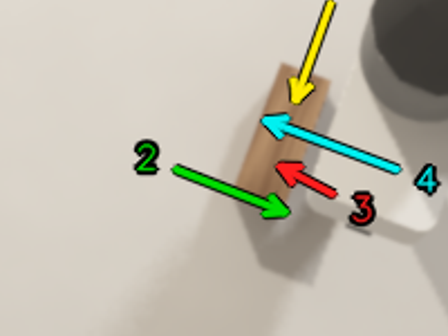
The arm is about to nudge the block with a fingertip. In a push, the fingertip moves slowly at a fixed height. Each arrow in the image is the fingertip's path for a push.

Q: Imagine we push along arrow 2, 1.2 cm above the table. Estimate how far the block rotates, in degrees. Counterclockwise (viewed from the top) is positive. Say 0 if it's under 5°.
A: 42
